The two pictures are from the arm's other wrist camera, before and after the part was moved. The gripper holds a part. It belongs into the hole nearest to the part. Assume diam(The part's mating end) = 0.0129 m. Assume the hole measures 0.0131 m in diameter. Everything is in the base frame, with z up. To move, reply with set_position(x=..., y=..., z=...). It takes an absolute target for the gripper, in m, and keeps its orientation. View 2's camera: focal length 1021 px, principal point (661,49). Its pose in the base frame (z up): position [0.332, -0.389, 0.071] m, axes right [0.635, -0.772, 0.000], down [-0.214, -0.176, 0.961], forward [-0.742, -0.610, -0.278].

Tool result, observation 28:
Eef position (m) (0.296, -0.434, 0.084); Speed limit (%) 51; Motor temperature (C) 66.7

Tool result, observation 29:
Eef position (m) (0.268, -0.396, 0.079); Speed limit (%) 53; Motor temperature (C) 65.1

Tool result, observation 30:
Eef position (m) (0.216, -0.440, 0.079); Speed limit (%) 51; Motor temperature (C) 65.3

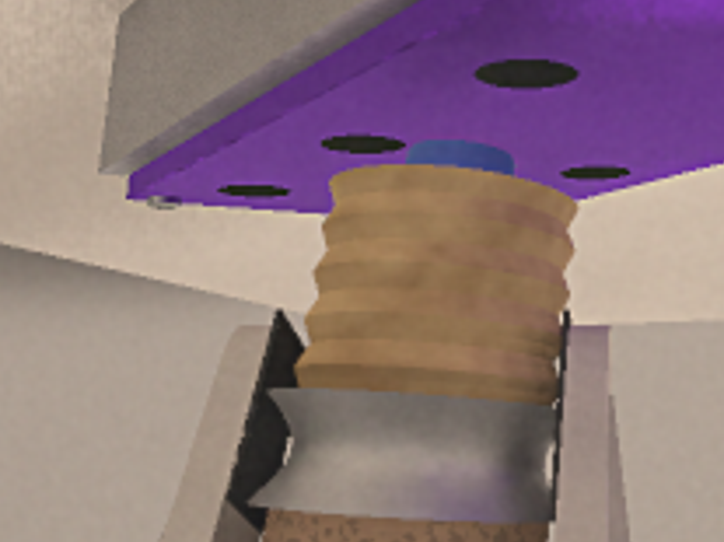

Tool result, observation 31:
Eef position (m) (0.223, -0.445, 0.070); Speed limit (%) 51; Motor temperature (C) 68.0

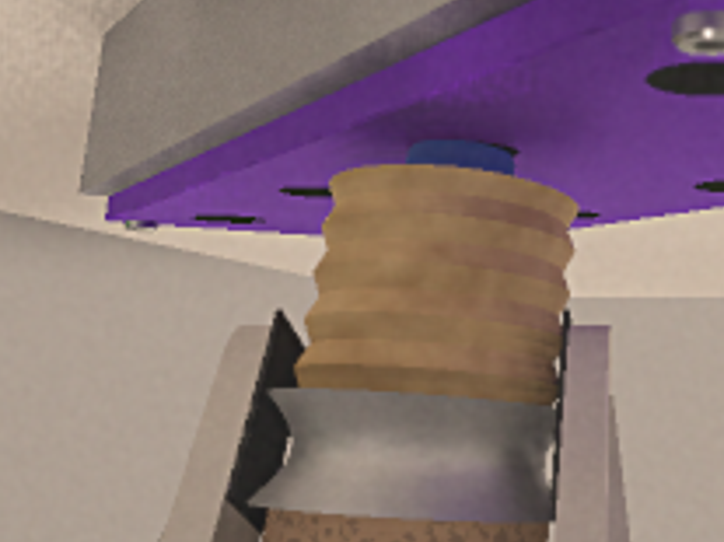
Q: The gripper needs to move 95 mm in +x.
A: set_position(x=0.318, y=-0.445, z=0.070)
